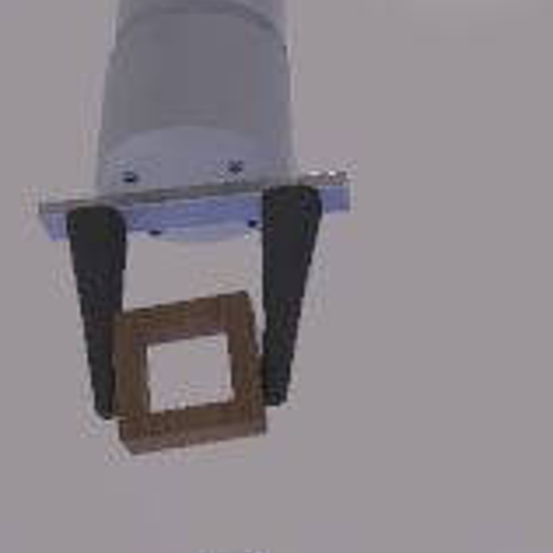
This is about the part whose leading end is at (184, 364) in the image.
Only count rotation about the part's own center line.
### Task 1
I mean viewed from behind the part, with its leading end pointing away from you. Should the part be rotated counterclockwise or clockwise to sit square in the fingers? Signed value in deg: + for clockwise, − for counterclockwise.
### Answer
-5
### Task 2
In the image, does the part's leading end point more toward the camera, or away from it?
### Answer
Toward
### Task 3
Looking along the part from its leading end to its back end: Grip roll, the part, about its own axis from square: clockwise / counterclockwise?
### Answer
Counterclockwise
